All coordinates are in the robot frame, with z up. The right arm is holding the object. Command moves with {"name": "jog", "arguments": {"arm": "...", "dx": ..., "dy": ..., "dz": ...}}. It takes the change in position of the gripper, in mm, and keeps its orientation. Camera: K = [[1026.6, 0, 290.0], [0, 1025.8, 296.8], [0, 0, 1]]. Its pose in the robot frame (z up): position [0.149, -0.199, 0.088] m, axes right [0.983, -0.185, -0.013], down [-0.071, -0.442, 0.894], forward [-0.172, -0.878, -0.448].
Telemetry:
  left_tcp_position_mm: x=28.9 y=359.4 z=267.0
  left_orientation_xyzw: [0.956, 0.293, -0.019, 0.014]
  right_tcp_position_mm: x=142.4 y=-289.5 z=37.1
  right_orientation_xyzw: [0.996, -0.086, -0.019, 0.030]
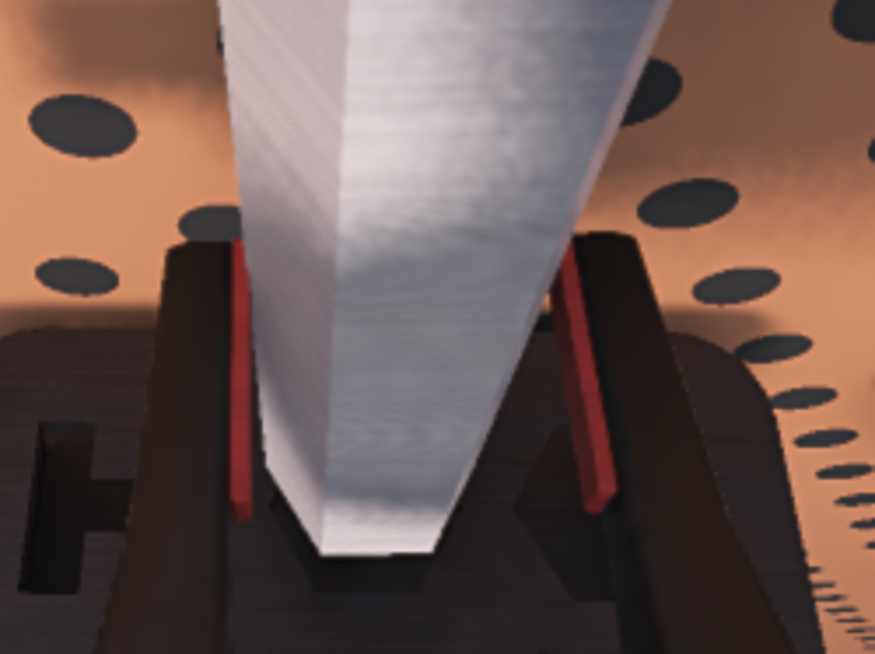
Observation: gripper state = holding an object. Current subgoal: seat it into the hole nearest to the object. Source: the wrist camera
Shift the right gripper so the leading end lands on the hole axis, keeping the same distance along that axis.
{"name": "jog", "arguments": {"arm": "right", "dx": -0.1, "dy": 0.0, "dz": 1.6}}
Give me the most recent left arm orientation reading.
[0.956, 0.293, -0.019, 0.014]
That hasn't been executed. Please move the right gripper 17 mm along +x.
{"name": "jog", "arguments": {"arm": "right", "dx": 17.0, "dy": 0.0, "dz": 0.0}}
